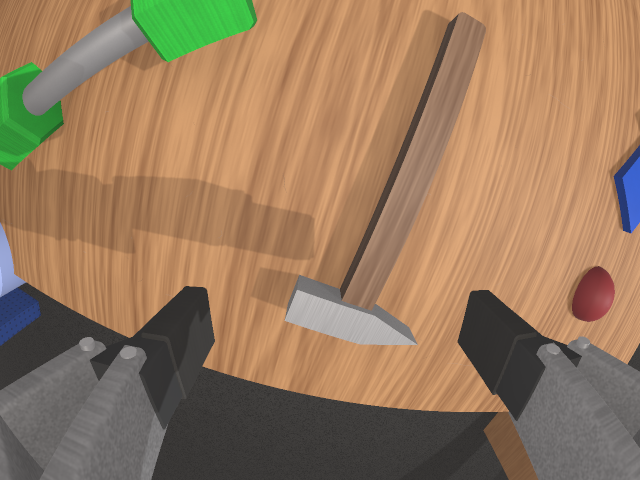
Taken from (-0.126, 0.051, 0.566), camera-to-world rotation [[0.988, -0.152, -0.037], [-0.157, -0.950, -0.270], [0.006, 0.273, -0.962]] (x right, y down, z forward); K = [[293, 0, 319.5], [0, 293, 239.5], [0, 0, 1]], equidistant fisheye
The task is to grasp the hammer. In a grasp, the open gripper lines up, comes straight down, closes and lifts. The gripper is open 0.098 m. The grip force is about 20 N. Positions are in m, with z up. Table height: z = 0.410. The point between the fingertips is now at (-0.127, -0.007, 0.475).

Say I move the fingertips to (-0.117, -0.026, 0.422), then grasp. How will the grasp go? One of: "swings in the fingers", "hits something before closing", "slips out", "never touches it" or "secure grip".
secure grip
